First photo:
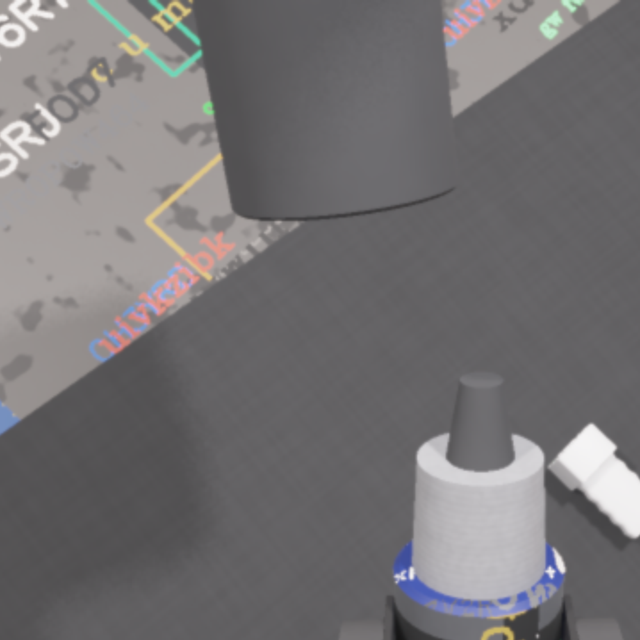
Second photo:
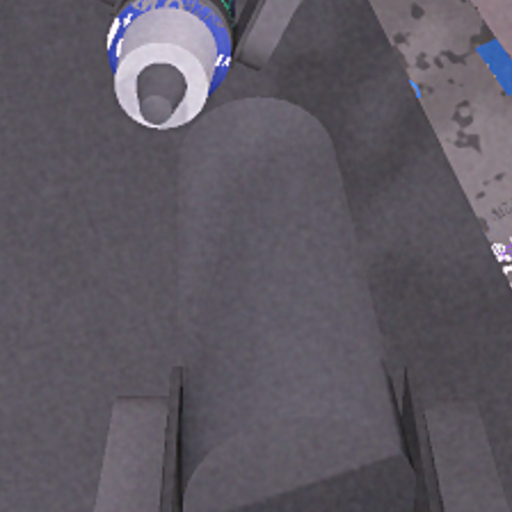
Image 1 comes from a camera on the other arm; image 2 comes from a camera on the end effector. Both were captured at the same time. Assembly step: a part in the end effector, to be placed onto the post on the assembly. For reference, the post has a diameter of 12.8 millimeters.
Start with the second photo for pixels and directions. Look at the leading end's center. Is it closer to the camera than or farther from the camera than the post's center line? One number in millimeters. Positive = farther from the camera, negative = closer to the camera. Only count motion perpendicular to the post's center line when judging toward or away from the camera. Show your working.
The second photo: leading end at (256, 167), post at (155, 110)
The first photo: leading end at (346, 197), post at (481, 379)
Let g be the gap along the axis, d the offset away from the second photo's camera, and s the offset to the right in the second photo
s ≈ 11.9 mm
In the second photo it looks 3.5 mm out along the axis: 0.41 g + 0.91 d - 0.09 s = 3.5
In the first photo it looks 13.4 mm out along the axis: 0.93 g + 0.35 d - 0.13 s = 13.4
Solving: g = 17.1 mm, d = -2.7 mm
Answer: -2.7
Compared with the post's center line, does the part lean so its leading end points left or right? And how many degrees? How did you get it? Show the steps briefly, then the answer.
Leading end at (256, 167)
30 mm back along its center line: (279, 346)
If it were straight, that would be at (249, 326)
The difference has a component of 33.1 px right
At about 11.94 px/mm, that's 33.1 / 11.94 = 2.8 mm
Its tail end leans asin(2.8 / 30) = 5° that way, so its leading end points left
Answer: 5 degrees left
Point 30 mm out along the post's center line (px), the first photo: (487, 6)
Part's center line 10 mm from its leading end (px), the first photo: (326, 53)
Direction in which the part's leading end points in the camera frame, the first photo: [0.10, 0.91, 0.39]
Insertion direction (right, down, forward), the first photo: [0.00, 0.91, 0.42]
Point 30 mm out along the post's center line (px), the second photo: (127, 235)
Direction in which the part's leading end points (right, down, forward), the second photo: [-0.06, -0.50, 0.87]
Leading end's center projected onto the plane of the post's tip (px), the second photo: (258, 103)
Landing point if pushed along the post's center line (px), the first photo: (355, 407)
